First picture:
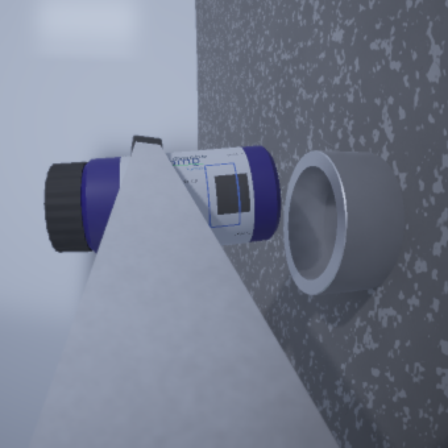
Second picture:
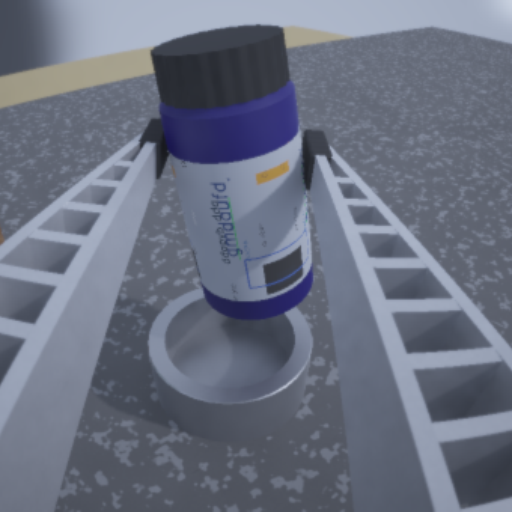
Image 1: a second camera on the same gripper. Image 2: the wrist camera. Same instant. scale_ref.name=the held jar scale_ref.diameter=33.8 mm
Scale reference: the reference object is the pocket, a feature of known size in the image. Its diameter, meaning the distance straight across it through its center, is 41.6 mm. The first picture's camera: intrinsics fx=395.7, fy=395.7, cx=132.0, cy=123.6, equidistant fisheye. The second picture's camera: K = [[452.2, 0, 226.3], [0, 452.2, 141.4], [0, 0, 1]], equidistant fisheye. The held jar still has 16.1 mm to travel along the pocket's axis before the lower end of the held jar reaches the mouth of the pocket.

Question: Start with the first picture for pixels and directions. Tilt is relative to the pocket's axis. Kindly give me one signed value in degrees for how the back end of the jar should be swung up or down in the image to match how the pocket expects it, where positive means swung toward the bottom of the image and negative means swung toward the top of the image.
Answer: -7°
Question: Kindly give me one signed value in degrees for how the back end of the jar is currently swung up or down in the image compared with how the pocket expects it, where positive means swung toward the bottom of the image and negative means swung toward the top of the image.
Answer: +7°
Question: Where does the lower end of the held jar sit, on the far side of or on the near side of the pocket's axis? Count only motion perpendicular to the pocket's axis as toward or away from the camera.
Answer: Far side
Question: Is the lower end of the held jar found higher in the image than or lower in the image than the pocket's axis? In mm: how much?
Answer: Higher, 11.1 mm
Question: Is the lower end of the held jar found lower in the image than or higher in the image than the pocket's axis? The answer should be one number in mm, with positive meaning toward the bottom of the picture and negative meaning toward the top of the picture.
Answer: -11.1
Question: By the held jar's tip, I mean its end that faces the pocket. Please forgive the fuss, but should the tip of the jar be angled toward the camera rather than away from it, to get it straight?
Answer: No
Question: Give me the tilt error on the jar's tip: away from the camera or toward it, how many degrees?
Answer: Toward the camera, 4°
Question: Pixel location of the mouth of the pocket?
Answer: (309, 223)
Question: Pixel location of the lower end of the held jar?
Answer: (268, 192)
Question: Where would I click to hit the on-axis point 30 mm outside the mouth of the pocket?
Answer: (230, 223)
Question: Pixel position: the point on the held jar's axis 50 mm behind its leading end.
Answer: (127, 204)
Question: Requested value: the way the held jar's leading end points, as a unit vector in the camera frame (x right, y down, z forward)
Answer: [1.00, -0.08, -0.06]
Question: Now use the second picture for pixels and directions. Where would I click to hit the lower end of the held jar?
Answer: (258, 285)
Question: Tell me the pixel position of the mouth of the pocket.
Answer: (229, 336)
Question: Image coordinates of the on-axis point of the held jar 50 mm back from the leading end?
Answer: (233, 136)
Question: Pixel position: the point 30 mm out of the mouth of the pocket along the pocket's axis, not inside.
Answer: (227, 264)
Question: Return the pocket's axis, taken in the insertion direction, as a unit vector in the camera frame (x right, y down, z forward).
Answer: [0.02, 0.92, 0.40]
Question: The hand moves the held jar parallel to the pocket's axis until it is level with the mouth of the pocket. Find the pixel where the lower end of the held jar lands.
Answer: (257, 321)
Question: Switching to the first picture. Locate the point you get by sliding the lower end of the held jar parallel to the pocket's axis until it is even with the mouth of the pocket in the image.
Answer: (308, 192)
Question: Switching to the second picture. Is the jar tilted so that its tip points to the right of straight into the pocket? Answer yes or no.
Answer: yes
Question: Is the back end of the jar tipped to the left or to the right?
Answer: left
